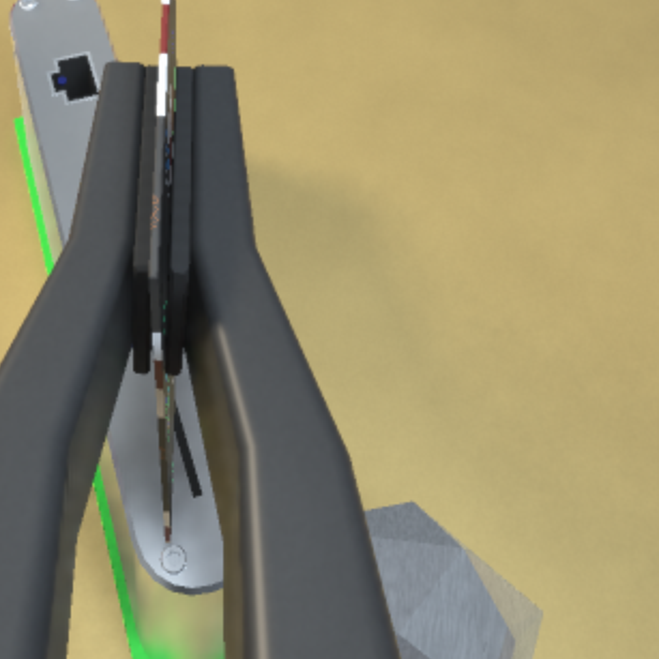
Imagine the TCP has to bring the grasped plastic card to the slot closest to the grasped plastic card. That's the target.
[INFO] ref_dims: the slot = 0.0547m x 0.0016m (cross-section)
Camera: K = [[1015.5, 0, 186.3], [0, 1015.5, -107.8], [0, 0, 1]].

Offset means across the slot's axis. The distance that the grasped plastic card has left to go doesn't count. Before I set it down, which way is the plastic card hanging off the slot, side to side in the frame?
Right

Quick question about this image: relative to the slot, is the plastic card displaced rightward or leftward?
It's displaced rightward.

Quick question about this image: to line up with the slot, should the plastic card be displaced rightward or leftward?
It should be displaced leftward.

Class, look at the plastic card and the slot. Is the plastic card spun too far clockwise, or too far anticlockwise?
clockwise

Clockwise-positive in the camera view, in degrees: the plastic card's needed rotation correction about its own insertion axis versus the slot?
-18°

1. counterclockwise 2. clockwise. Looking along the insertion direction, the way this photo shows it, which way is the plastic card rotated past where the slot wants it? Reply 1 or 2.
2

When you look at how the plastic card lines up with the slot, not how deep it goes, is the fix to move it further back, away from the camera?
Yes

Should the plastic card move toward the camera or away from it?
away
